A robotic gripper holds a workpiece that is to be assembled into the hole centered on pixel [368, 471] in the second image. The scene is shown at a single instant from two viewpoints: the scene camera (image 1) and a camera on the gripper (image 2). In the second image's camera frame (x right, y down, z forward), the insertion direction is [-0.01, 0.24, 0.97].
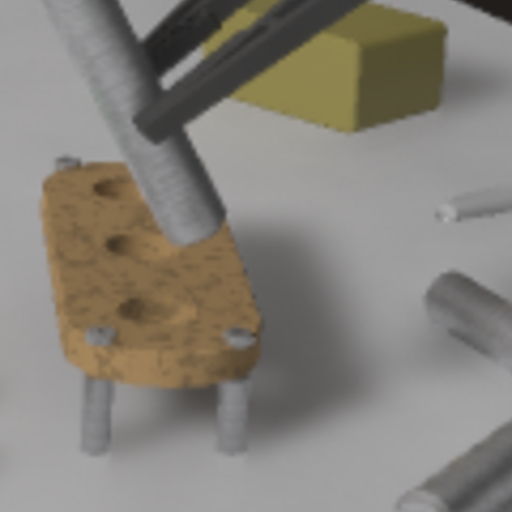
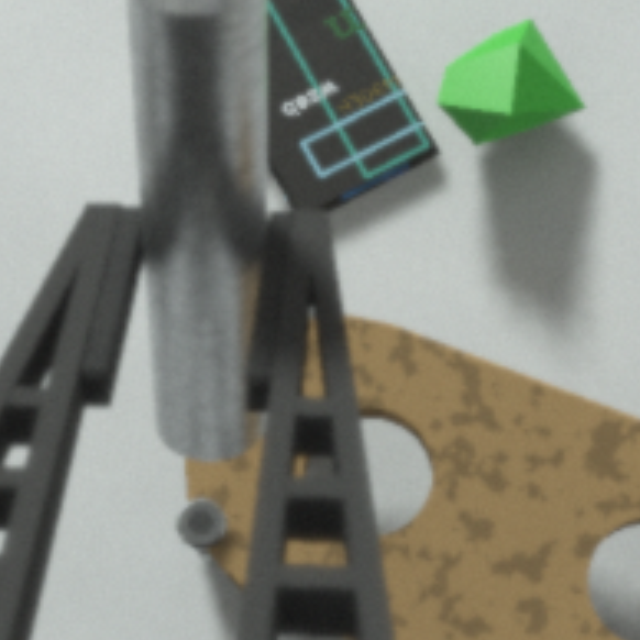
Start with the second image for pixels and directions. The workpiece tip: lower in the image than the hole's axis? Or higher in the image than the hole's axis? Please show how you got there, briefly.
Lower end at (211,426), hole at (368,471)
Gap along the axis ≈ 19.8 mm
Pushed straight in, it lands at (229,459)
Its miss has a component of 12.1 px up in the image
Scale that way ≈ 9.01 px/mm
Offset = 12.1 / 9.01 = 1.3 mm
Answer: higher
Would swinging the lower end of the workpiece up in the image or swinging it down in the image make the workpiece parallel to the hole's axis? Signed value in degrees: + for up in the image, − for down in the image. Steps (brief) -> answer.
Lower end at (211,426)
50 mm back along its center line: (198,26)
If it were straight, that would be at (144,302)
The difference has a component of 303.2 px up in the image
At about 12.24 px/mm, that's 303.2 / 12.24 = 24.8 mm
Its top leans asin(24.8 / 50) = 30° that way, so its lower end points down in the image
Answer: +30
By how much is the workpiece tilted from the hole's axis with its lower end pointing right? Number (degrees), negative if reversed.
-3
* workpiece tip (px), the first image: (199,230)
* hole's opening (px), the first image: (159,310)
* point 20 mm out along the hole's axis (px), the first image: (166,201)
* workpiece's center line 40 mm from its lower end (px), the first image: (97,35)
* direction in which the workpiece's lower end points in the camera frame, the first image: [0.35, 0.81, 0.47]
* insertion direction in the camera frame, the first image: [-0.10, 0.96, 0.26]
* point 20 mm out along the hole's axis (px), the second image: (363,439)
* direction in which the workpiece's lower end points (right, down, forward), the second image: [-0.06, 0.69, 0.72]
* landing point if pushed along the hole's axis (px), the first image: (192,340)
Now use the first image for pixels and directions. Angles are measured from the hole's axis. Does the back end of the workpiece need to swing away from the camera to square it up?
Yes
